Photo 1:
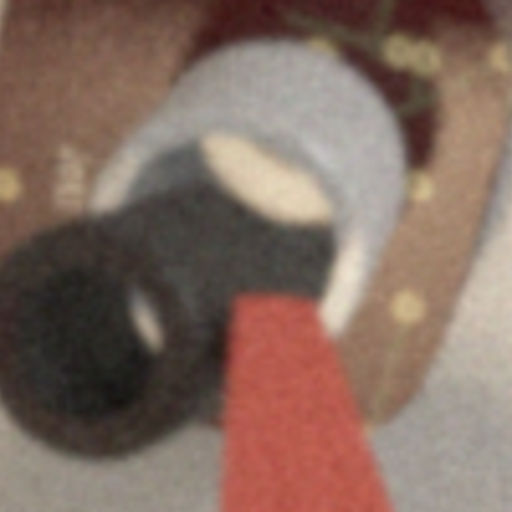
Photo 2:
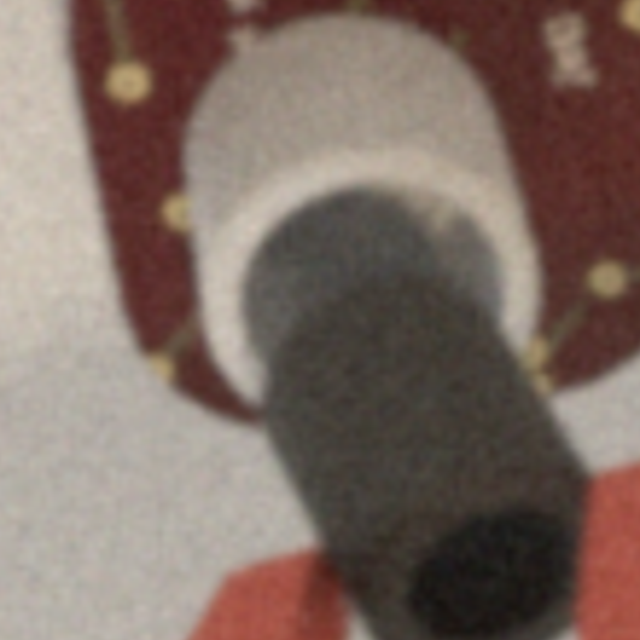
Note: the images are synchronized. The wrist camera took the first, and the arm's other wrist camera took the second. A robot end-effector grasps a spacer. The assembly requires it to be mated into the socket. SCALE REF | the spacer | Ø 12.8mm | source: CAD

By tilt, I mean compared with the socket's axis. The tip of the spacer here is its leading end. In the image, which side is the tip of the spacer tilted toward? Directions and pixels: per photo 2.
Left
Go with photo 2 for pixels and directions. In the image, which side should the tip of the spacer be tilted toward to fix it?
Right
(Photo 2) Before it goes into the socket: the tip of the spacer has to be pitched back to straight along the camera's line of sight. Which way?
Away from the lens
